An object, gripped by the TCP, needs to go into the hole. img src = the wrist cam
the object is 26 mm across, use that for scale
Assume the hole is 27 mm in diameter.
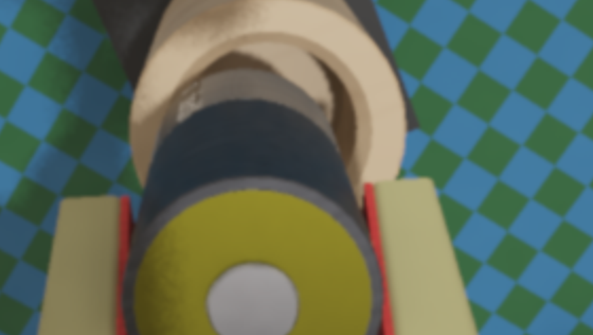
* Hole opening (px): (268, 135)
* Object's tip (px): (244, 157)
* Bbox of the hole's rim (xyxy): [177, 45, 358, 220]
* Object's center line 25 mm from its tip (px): (248, 217)
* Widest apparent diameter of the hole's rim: 182 px
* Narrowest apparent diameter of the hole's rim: 174 px
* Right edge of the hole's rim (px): (358, 126)
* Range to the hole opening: 16.0 cm
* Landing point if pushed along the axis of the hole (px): (244, 145)

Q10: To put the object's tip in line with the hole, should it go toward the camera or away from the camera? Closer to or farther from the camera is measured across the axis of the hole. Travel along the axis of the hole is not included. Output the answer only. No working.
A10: Toward

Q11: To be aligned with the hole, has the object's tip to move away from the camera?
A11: No

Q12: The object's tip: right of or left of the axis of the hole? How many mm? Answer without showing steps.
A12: Left, 3.7 mm

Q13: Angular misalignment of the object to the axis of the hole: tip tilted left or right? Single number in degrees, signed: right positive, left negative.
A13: 0
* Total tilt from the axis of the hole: 0°
